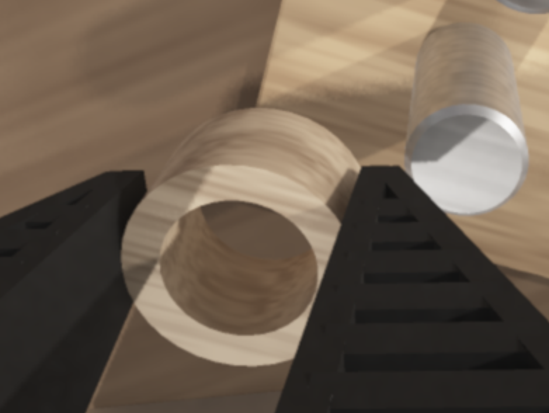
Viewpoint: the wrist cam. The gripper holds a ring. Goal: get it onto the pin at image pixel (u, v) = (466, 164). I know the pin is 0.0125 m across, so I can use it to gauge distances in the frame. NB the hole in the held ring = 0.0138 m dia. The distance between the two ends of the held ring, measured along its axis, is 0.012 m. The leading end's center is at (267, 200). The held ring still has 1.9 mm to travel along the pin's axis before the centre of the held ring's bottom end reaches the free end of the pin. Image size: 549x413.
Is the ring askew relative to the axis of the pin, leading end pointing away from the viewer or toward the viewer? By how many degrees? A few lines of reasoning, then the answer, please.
Leading end at (267, 200)
10 mm back along its center line: (243, 258)
If it were straight, that would be at (244, 258)
The difference has a component of 0.1 px away from the viewer
At about 9.6 px/mm, that's 0.1 / 9.6 = 0.0 mm
Its back end leans asin(0.0 / 10) = 0° that way
Final answer: 0°
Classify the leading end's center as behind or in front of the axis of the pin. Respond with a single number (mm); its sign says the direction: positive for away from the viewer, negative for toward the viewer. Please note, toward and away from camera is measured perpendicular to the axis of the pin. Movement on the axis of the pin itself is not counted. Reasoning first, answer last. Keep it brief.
Leading end at (267, 200), pin at (466, 164)
Gap along the axis ≈ 1.9 mm
Pushed straight on, it lands at (271, 190)
Its miss has a component of 61.5 px away from the viewer
Scale that way ≈ 8.81 px/mm
Offset = 61.5 / 8.81 = 7.0 mm
Final answer: 7.0
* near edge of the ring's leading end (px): (281, 109)
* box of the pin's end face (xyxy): [411, 114, 521, 212]
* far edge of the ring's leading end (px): (254, 284)
